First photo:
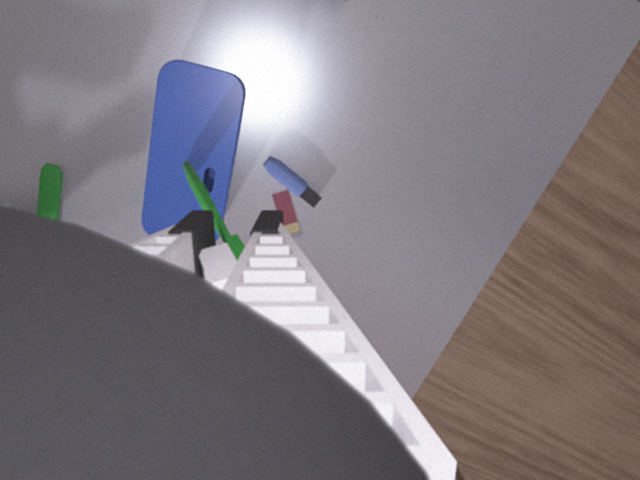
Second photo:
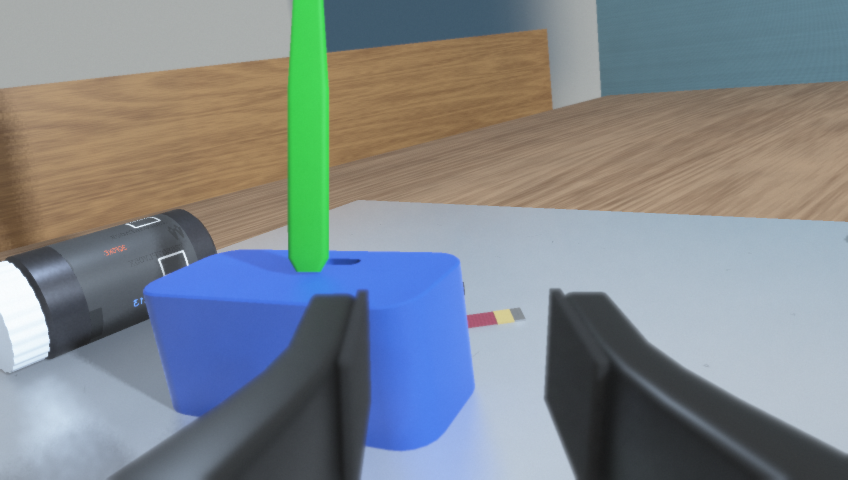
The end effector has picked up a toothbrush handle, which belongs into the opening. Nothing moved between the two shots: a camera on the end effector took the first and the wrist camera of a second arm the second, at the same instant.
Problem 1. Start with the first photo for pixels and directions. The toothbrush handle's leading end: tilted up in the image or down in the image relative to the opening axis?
up
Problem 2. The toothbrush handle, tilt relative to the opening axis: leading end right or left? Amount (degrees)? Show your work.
Leading end at (187, 170)
50 mm back along its center line: (204, 199)
If it were straight, that would be at (168, 193)
The difference has a component of 34.3 px right
At about 2.52 px/mm, that's 34.3 / 2.52 = 13.6 mm
Its rear end leans asin(13.6 / 50) = 16° that way, so its leading end points left
=> left, 16 degrees
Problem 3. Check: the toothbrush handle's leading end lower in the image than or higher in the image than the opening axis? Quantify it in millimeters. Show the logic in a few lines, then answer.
Leading end at (187, 170), opening at (208, 180)
Gap along the axis ≈ 0.7 mm
Pushed straight in, it lands at (187, 169)
Its miss has a component of 11.4 px up in the image
Scale that way ≈ 1.94 px/mm
Offset = 11.4 / 1.94 = 5.9 mm
=> higher, 5.9 mm
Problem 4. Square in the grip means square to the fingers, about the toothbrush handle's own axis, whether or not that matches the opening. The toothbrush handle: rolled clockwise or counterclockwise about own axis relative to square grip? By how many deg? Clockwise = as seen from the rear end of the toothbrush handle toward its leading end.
counterclockwise, 7 degrees
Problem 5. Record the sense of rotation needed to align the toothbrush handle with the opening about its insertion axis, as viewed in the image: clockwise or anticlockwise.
clockwise
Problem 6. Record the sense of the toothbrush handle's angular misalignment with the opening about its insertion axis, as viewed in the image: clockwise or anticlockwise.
anticlockwise
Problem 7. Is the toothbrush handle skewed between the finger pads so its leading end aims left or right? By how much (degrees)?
left, 23 degrees
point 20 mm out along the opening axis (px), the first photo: (204, 189)
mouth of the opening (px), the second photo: (340, 261)
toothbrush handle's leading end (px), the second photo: (308, 271)
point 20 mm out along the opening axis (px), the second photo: (328, 195)
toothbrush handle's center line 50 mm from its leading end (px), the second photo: (308, 93)
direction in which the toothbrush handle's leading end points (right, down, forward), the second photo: [0.00, 1.00, 0.02]
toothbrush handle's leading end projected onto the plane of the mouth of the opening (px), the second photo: (308, 274)
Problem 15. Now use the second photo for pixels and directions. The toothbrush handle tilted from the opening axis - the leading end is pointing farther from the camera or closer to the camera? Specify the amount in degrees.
closer, 13 degrees
